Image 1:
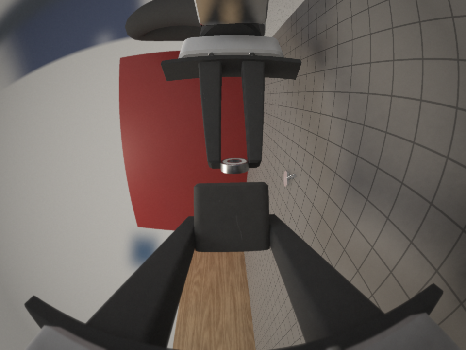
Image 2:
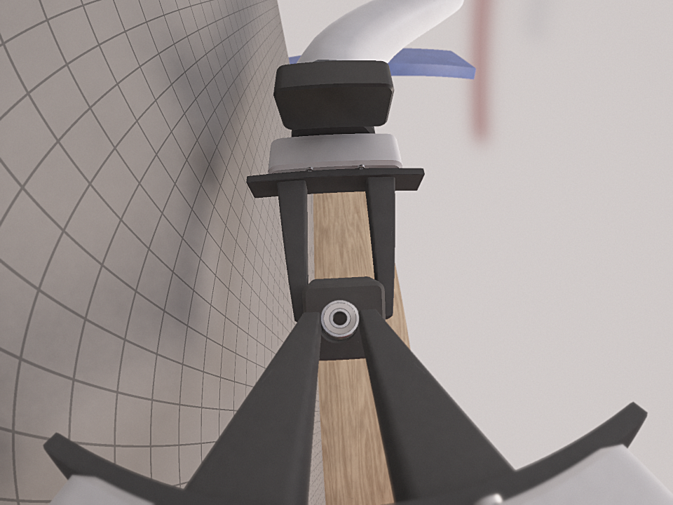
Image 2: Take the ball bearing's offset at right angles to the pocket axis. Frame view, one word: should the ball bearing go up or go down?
down
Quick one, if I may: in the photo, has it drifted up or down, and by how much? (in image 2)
Up, 4 mm
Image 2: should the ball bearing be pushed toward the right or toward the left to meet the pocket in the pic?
toward the left
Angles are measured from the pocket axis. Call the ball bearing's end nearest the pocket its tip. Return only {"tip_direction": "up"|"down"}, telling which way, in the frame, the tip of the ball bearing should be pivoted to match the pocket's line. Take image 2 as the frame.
{"tip_direction": "up"}
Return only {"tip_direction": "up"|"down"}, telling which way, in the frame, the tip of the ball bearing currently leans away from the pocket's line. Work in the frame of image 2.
{"tip_direction": "down"}
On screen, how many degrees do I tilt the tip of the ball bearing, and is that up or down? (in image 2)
28°, up
